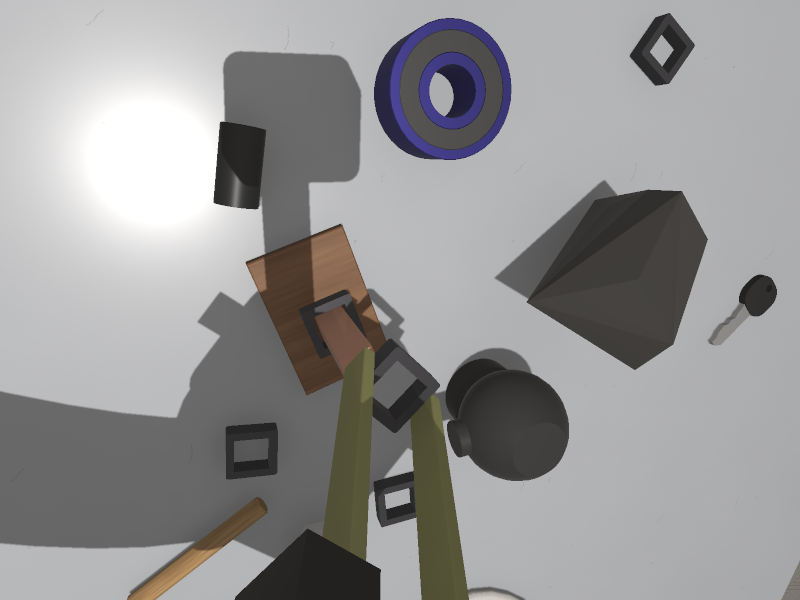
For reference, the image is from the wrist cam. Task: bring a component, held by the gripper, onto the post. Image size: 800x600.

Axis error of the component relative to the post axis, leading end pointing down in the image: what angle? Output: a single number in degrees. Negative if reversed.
-1.8
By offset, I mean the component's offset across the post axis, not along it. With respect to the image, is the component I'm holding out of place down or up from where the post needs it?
down
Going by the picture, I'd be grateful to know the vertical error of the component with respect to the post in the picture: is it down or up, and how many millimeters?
Down, 2 mm
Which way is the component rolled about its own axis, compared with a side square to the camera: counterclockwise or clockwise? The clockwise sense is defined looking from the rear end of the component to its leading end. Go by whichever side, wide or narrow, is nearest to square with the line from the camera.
Counterclockwise
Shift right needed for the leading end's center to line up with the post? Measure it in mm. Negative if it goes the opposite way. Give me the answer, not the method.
-6
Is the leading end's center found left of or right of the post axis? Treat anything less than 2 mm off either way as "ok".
Right
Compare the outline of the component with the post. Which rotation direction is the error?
Counterclockwise
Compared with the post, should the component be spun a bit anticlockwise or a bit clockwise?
clockwise
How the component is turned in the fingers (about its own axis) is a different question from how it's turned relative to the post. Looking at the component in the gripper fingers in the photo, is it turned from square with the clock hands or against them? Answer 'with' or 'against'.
with
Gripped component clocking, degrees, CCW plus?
-6.4°
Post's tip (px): (361, 368)
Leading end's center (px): (388, 380)
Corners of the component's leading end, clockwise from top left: (389, 336), (432, 375), (387, 422), (342, 386)
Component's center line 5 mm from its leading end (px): (394, 388)
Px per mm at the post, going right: 3.3
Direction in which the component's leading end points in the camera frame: [-0.32, -0.29, 0.90]
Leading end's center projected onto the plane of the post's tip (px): (382, 372)
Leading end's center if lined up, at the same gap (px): (366, 376)
